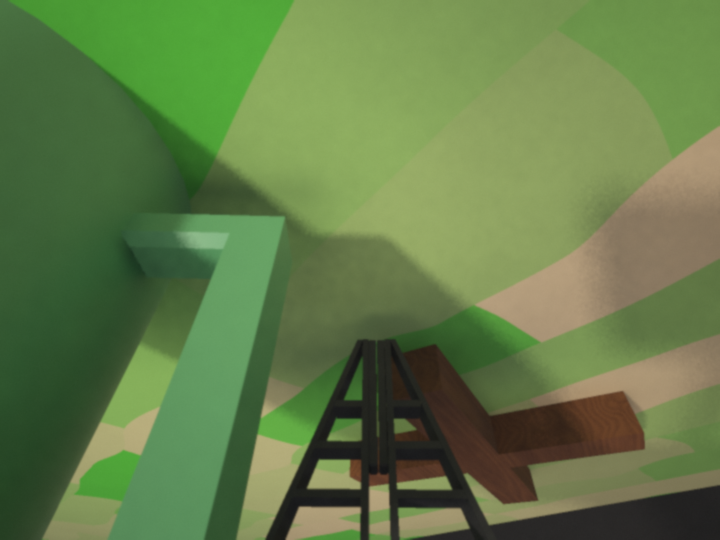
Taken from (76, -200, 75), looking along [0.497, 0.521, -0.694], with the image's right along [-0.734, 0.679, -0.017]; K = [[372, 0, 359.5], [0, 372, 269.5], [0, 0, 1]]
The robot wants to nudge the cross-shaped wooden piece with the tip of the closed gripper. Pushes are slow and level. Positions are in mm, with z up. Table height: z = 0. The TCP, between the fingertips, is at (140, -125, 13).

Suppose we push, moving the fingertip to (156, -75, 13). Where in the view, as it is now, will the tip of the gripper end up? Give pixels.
(428, 412)

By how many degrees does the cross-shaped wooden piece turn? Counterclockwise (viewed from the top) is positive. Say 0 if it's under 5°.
0

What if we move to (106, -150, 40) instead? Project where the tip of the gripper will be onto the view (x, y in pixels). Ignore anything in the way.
(431, 356)
